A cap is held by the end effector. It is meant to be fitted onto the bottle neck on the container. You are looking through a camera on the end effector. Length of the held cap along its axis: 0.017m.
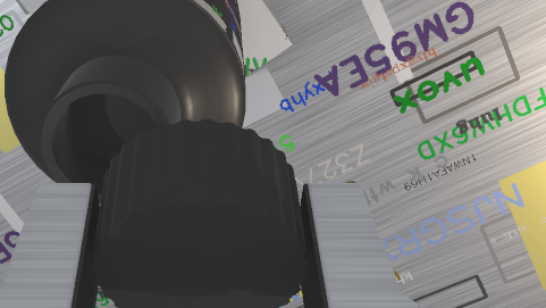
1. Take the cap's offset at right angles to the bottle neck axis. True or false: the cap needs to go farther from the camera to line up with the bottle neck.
True

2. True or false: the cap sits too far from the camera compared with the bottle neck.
False

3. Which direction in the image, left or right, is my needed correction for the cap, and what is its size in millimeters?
Left, 19 mm

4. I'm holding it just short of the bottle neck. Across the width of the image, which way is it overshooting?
To the right.

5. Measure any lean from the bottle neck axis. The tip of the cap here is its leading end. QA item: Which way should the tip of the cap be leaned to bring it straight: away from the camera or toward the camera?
The tip should be leaned 17° away from the camera.

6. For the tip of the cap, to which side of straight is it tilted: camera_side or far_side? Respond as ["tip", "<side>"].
["tip", "camera_side"]

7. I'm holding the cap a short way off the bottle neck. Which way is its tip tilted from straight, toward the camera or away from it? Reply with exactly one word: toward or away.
toward

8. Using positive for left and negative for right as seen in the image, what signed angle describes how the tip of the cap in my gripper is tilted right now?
6°

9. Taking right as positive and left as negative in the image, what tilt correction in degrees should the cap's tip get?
6°
